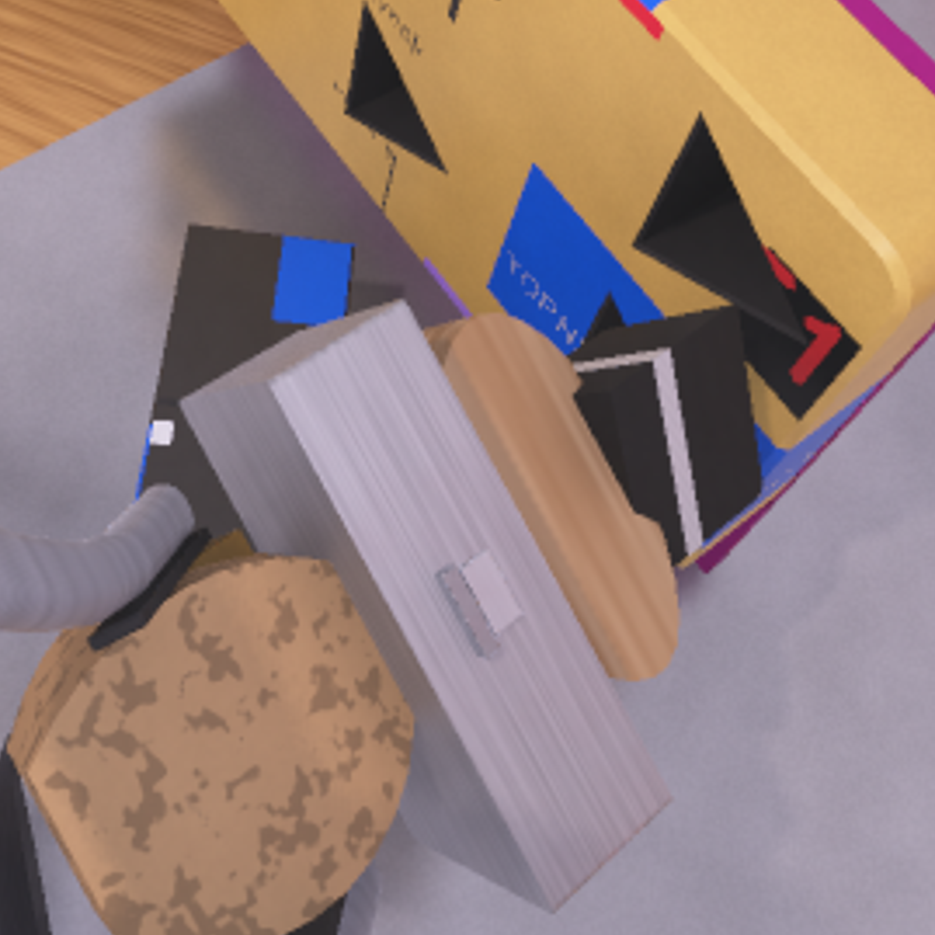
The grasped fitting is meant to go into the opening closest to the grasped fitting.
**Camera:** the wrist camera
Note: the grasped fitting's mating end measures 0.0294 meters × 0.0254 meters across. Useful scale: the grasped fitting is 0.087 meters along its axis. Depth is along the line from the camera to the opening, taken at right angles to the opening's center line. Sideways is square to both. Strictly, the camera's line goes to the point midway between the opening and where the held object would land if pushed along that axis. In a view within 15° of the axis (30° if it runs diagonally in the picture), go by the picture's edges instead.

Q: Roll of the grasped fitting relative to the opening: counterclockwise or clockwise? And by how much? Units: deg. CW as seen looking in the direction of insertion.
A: clockwise, 25°
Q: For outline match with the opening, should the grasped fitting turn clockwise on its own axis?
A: no
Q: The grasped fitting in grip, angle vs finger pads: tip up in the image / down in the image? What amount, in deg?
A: up, 1°
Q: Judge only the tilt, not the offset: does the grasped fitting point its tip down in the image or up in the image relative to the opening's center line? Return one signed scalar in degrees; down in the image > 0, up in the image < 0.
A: -1
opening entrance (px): (710, 236)
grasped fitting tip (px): (702, 372)
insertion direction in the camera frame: [0.76, -0.40, 0.51]
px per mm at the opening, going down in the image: 8.0
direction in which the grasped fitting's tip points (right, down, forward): [0.75, -0.41, 0.52]
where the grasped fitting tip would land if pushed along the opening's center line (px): (750, 338)
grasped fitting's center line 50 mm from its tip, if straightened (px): (375, 603)
